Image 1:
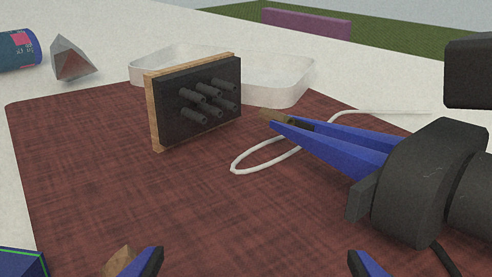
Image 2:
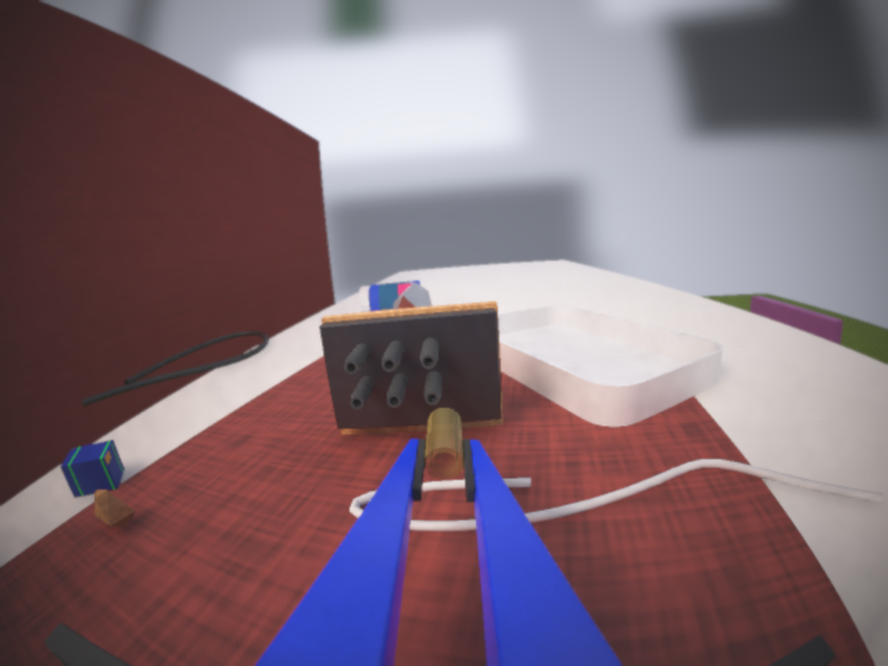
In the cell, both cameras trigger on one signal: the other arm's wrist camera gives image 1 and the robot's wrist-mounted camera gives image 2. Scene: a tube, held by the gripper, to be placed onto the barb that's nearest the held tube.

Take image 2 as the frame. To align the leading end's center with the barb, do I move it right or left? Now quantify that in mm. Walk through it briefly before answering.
Leading end at (444,421), barb at (432,398)
Gap along the axis ≈ 24.2 mm
Pushed straight on, it lands at (444,395)
Its miss has a component of 12.3 px right
Scale that way ≈ 2.46 px/mm
Offset = 12.3 / 2.46 = 5.0 mm
=> 5.0 mm left

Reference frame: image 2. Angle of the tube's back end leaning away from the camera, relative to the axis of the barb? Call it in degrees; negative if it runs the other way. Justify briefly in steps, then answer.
If it were straight, the tube would be seen about 27° from end-on
It's seen about 27° from end-on
Its back end leans 27 - 27 = 0°
=> 0

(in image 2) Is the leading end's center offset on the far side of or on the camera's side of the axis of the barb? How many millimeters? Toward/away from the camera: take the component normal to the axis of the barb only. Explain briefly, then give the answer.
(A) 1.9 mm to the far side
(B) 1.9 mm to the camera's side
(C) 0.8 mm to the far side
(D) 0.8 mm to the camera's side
Image 2: leading end at (444,421), barb at (432,398)
Image 1: leading end at (262,113), barb at (235,108)
Let g be the gap along the axis, d the offset away from image 2's camera, and s the offset to the right in image 2
s ≈ 5.0 mm
In image 2 it looks 7.8 mm out along the axis: 0.4 g + 0.92 d - 0.04 s = 7.8
In image 1 it looks 20.7 mm out along the axis: 0.75 g + 0.27 d + 0.6 s = 20.7
Solving: g = 24.3 mm, d = -1.9 mm
=> B
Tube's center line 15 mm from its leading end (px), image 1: (277,119)
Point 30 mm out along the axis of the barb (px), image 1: (263,119)
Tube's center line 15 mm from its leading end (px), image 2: (444,443)
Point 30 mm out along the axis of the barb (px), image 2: (429,433)
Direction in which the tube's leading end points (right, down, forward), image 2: [0.03, -0.24, 0.97]
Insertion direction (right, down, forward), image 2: [0.03, -0.23, 0.97]
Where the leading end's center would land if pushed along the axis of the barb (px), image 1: (239,105)
